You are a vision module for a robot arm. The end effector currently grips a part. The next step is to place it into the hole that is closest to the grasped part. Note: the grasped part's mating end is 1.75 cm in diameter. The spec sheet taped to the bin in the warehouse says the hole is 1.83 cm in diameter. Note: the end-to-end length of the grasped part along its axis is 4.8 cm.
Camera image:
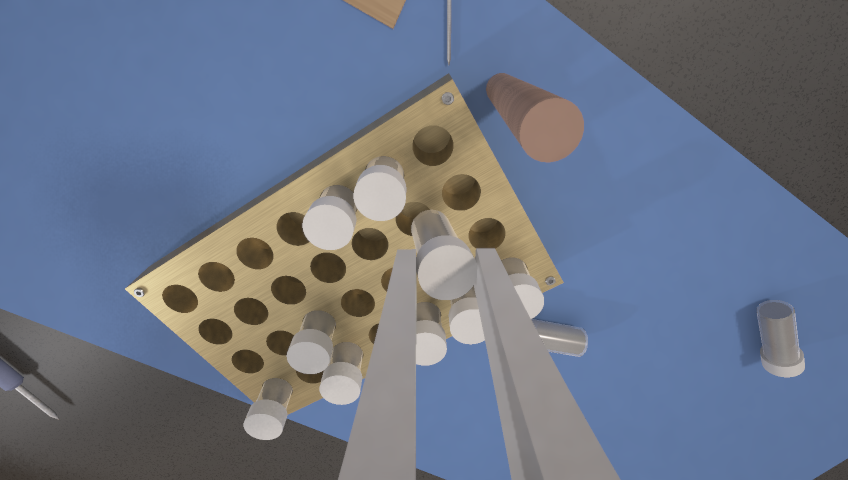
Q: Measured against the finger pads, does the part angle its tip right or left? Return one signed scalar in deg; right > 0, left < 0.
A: -6
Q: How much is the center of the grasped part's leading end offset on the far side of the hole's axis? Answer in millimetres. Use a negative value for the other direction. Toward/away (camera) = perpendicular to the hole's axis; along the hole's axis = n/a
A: -2.3
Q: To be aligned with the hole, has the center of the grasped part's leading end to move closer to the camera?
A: no
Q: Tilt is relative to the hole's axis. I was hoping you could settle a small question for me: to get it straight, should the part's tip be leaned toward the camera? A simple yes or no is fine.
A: Yes
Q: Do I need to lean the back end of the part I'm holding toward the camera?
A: No.
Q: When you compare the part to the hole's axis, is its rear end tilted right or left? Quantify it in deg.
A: 6° right
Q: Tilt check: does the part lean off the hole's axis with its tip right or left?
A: left
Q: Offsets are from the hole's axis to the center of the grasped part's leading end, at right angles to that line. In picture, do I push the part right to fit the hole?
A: No
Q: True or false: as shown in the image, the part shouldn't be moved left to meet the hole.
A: False
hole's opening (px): [414, 219]
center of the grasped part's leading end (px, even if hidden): [430, 227]
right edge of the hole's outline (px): [433, 218]
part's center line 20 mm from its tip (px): [436, 243]
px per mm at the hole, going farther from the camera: 1.9
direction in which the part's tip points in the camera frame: [-0.11, -0.36, 0.93]
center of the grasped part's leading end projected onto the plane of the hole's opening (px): [429, 214]
